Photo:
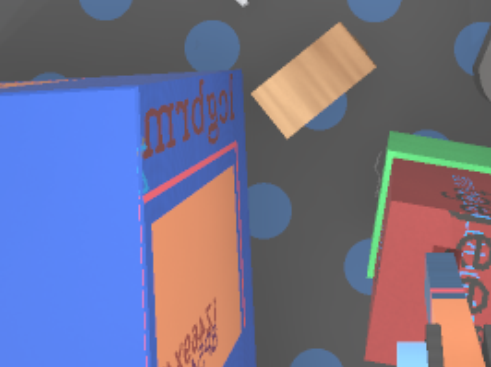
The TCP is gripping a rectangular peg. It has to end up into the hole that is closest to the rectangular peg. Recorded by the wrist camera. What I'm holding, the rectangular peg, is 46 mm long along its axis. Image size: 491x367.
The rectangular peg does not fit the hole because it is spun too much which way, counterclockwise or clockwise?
counterclockwise

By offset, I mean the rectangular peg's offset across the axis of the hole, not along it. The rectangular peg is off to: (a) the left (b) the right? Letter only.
a

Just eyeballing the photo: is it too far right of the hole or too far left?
It's too far left.

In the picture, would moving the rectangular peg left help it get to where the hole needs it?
No

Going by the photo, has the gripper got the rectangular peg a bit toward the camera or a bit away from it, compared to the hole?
A bit toward the camera, 1.3 mm.

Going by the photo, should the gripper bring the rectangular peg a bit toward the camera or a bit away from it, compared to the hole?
A bit away from the camera, 1.3 mm.

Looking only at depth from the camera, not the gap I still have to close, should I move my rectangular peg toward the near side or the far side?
Toward the far side.
